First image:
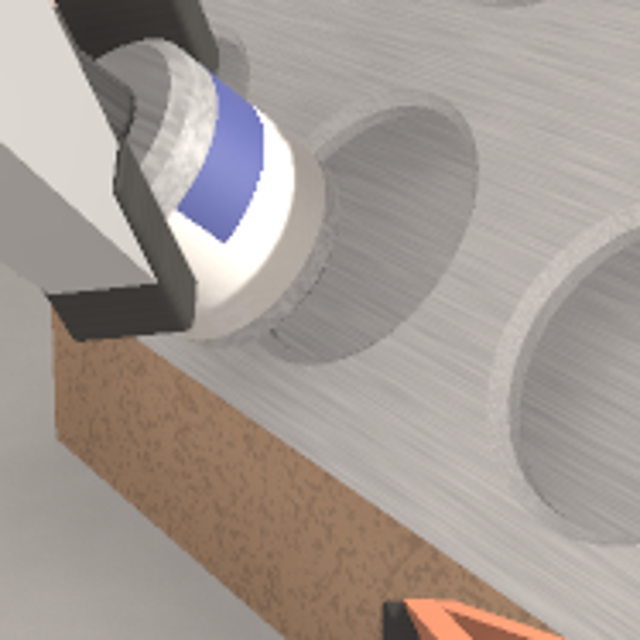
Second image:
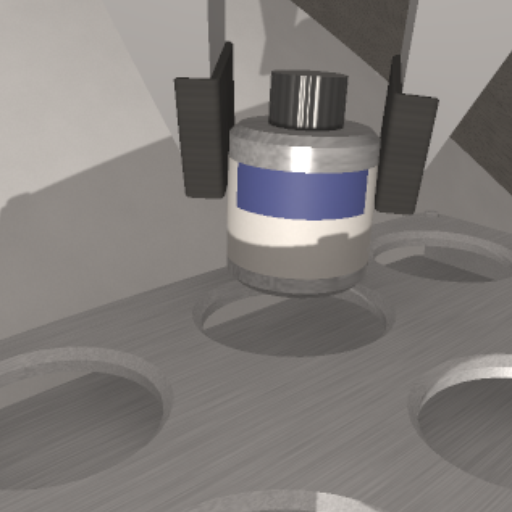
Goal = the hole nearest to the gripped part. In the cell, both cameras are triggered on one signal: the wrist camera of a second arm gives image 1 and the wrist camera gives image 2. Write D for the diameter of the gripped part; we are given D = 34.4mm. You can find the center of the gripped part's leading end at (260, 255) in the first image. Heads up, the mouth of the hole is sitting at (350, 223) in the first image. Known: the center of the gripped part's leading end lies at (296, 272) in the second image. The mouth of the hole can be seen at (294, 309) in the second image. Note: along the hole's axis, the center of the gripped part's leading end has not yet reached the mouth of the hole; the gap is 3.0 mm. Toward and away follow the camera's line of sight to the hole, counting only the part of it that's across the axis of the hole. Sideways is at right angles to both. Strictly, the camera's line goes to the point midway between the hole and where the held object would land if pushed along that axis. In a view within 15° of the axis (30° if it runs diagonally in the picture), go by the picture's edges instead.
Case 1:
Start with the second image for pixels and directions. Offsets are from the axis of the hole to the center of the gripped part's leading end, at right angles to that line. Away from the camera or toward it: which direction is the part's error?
Away from the camera.

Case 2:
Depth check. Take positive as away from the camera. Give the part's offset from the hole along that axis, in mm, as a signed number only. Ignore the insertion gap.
+15

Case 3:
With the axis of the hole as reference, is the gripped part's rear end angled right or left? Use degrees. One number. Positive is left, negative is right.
-2

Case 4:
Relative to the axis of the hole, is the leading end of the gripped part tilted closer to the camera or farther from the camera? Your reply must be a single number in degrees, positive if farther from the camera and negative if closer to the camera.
2

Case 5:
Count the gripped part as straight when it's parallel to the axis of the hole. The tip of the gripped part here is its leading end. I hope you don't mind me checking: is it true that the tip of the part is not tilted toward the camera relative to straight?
Yes

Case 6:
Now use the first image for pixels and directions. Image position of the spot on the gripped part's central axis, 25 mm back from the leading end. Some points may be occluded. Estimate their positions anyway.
(149, 176)

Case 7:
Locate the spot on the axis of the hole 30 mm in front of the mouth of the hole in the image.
(214, 129)

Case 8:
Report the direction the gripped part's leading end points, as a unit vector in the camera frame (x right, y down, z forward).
[0.69, 0.44, 0.58]

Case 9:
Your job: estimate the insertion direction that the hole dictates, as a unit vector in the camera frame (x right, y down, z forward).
[0.71, 0.40, 0.58]

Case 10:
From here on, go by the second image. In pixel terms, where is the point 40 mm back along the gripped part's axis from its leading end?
(307, 111)

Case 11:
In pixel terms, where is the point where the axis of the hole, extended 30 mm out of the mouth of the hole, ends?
(297, 179)

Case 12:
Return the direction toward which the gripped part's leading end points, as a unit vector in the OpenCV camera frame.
[-0.09, 0.87, 0.48]

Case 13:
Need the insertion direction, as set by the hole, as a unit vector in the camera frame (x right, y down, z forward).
[-0.06, 0.88, 0.46]

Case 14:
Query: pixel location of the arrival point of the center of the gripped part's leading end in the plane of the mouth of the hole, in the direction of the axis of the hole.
(296, 284)

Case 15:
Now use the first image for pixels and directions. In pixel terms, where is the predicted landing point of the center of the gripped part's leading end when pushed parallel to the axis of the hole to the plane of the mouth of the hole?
(273, 263)
